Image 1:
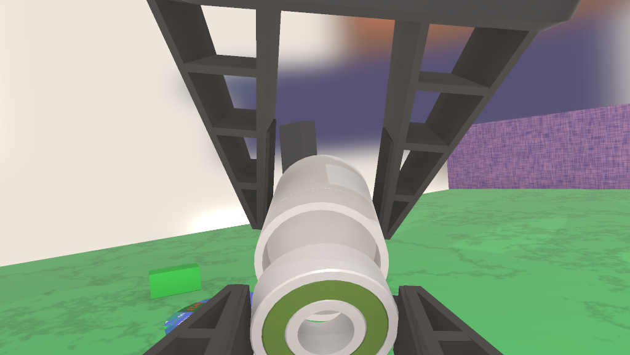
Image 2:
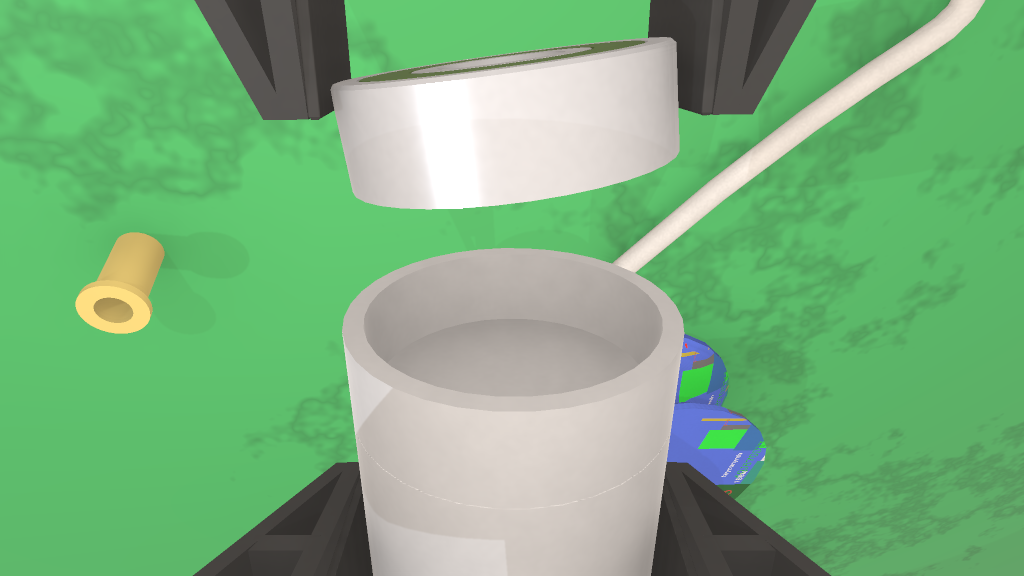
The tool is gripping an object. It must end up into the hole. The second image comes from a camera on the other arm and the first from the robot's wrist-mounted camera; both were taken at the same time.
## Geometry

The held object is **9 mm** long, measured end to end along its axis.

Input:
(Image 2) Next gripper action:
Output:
Swing the object's tail end 7.6° right and 3.7° toward the camera, pivoting on its leading end. Then slide it straight in.
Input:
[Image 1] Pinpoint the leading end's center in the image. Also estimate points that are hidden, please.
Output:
(320, 302)
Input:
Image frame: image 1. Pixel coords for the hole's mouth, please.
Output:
(321, 264)
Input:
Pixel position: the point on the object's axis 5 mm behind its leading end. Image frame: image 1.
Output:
(323, 319)
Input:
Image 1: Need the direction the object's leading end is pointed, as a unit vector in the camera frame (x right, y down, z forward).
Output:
[-0.10, -0.38, 0.92]
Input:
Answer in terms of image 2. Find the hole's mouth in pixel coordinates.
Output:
(513, 310)
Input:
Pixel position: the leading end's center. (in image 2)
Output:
(514, 163)
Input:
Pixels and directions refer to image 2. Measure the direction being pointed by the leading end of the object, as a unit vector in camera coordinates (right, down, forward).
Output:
[0.13, 0.92, 0.37]
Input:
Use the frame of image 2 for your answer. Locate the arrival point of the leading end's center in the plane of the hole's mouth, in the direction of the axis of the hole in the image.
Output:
(513, 310)
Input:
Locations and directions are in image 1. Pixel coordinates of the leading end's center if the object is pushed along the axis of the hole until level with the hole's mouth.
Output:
(321, 264)
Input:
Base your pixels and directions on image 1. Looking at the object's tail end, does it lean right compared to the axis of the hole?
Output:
Yes
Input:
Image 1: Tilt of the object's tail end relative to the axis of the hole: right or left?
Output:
Right
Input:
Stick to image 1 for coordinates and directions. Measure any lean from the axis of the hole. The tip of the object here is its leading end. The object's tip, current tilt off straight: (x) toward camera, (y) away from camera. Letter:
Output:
x
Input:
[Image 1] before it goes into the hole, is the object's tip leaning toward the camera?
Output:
yes
